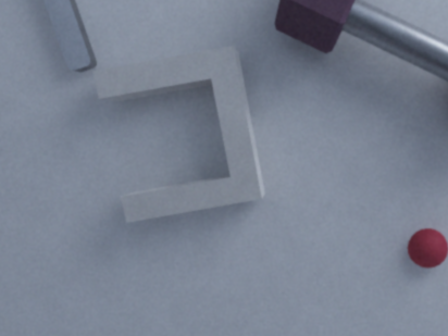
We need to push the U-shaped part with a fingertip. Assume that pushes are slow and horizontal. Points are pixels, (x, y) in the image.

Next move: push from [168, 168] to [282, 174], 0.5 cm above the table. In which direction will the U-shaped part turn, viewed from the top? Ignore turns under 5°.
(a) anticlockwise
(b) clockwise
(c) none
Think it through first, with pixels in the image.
In the image, it goes mostly right.
The center of mass is at [197, 133].
The push's line passes below the center of mass.
Pushing right, below the center of mass, turns it counterclockwise.
Answer: a
